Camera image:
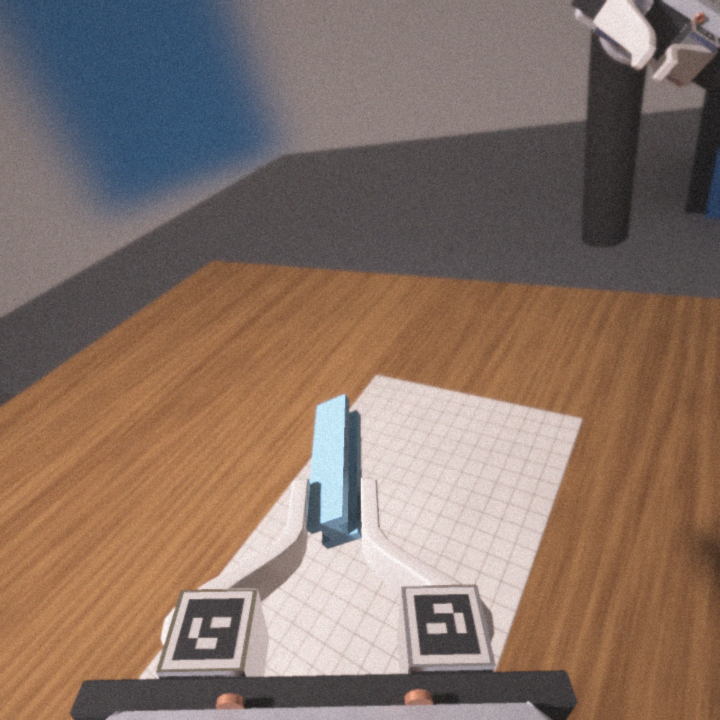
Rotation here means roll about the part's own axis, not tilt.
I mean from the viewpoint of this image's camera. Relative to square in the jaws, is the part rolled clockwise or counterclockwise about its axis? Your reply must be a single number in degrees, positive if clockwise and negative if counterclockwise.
-29
